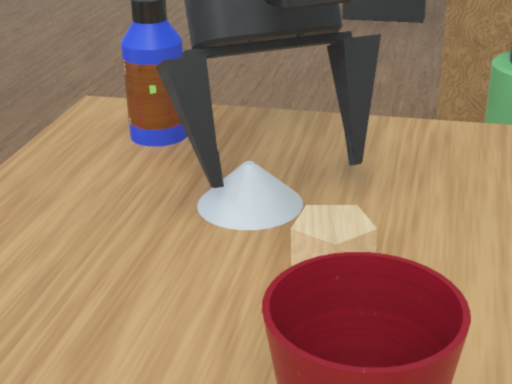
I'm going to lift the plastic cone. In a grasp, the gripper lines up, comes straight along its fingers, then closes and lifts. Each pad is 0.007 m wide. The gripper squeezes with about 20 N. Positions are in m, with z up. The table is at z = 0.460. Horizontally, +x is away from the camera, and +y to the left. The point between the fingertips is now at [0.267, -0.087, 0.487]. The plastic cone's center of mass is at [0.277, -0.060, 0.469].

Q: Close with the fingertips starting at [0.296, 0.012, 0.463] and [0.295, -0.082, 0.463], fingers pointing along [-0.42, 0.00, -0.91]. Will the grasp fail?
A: Yes.
